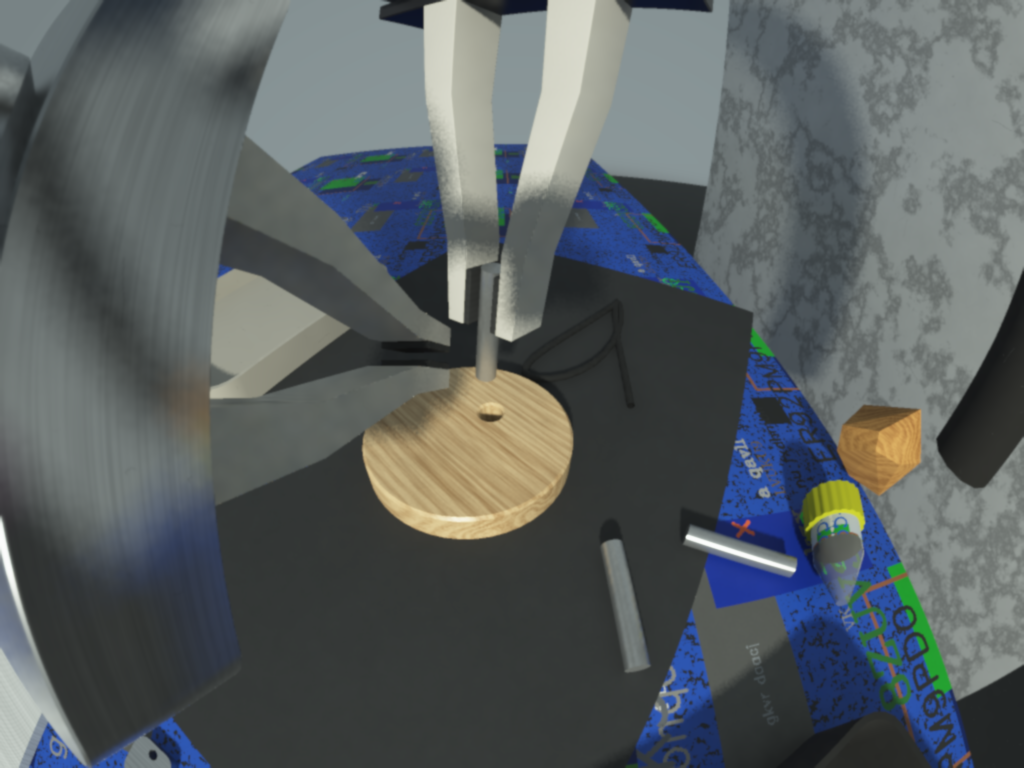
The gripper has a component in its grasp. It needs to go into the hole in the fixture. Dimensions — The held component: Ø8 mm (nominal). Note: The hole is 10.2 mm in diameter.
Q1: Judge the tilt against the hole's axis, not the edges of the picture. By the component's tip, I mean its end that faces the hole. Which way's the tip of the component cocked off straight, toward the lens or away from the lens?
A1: Away
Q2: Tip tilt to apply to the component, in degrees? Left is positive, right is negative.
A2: -4°
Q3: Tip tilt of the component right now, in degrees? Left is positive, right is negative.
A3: +4°
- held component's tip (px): (485, 375)
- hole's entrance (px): (490, 412)
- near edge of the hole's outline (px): (491, 420)
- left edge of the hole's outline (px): (478, 412)
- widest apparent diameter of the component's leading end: 21 px
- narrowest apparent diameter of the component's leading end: 13 px
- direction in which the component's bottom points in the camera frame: [-0.09, 0.75, 0.66]
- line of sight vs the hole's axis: 47°
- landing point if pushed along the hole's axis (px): (486, 415)
